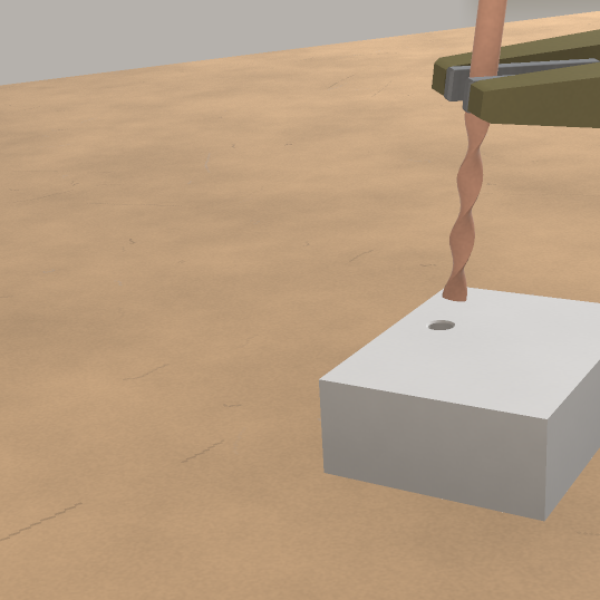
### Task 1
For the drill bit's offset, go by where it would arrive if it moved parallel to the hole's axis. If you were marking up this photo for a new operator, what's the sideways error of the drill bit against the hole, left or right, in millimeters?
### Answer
Right, 2.6 mm

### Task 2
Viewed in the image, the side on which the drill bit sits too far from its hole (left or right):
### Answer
Right

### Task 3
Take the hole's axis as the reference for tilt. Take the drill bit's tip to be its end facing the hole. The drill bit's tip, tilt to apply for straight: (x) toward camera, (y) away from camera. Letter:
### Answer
x

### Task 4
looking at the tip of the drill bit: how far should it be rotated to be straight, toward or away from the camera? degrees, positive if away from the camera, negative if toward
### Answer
-7°

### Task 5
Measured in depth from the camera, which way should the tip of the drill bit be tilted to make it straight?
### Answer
Toward the camera

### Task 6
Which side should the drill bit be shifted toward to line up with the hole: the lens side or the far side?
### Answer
the far side

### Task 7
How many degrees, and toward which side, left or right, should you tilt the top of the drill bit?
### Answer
7 degrees, left

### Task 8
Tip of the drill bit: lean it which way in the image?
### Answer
Right
